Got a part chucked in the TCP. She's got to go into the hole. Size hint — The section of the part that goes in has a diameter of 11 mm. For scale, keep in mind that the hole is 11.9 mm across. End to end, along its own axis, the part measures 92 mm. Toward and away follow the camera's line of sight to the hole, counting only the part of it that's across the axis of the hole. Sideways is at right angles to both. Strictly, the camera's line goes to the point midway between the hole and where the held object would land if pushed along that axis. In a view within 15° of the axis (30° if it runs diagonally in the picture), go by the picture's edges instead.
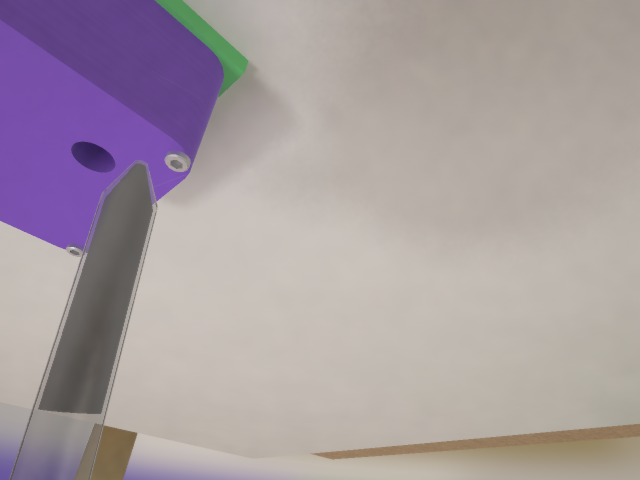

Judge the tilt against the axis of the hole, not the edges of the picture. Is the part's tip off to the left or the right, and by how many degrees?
The left, 8°

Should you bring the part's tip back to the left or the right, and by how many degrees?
The right, 8°

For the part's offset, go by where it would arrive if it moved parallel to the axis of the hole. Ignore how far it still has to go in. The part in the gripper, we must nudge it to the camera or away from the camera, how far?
Away from the camera, 32 mm.

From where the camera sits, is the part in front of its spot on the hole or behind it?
in front

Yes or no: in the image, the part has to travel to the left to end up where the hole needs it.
Yes

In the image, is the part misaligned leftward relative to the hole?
No

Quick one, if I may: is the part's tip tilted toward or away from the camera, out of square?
Toward
